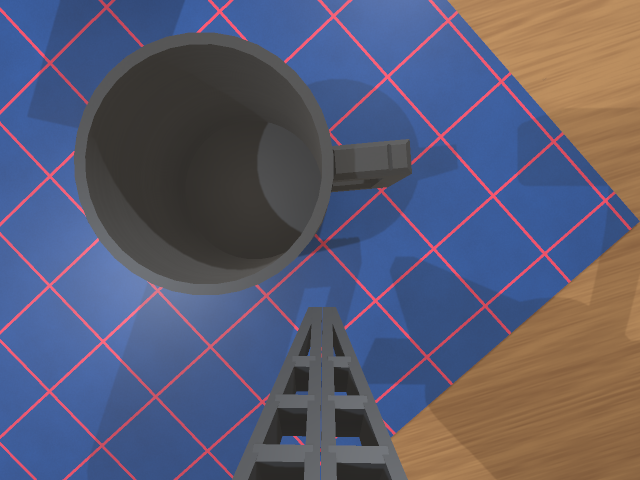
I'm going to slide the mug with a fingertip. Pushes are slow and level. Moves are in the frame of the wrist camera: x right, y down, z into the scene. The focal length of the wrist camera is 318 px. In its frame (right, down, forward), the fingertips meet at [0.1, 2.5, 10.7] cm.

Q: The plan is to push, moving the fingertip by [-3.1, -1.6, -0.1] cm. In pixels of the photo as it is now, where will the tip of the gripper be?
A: [230, 267]

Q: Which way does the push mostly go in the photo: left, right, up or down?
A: left

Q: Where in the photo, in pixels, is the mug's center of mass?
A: [253, 183]

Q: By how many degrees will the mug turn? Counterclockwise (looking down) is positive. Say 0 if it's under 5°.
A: -15

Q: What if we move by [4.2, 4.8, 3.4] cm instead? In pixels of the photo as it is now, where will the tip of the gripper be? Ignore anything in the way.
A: [415, 405]

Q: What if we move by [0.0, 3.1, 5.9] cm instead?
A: [321, 348]
